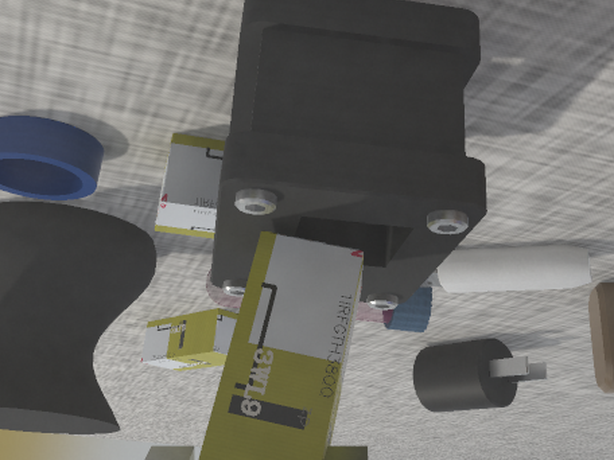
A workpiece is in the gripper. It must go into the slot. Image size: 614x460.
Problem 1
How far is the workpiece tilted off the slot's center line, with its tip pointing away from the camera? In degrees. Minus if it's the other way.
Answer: 1
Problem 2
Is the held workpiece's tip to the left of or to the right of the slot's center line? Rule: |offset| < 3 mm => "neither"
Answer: Left
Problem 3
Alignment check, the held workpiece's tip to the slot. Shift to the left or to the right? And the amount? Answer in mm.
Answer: 5.1 mm right
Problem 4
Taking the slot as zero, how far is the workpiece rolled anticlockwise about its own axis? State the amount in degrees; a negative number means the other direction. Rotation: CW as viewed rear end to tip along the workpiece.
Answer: 9
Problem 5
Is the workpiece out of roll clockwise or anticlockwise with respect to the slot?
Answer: Anticlockwise
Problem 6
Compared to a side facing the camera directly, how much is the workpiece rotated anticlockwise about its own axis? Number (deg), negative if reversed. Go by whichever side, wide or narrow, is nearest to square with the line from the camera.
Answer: 6
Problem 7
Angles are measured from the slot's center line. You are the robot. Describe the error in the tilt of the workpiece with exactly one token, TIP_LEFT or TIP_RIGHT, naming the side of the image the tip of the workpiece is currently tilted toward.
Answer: TIP_RIGHT
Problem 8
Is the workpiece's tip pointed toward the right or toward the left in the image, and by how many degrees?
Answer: Toward the right, 9°
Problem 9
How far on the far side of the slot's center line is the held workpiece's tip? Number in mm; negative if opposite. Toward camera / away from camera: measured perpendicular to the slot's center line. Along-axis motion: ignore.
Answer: 0.7
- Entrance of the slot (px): (346, 243)
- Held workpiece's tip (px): (314, 261)
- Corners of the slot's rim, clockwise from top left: (301, 216), (414, 228), (385, 267), (286, 257)
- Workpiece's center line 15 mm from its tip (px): (292, 355)
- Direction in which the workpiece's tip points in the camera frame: [0.20, -0.82, 0.53]
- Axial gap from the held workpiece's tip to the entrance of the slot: 3.1 mm
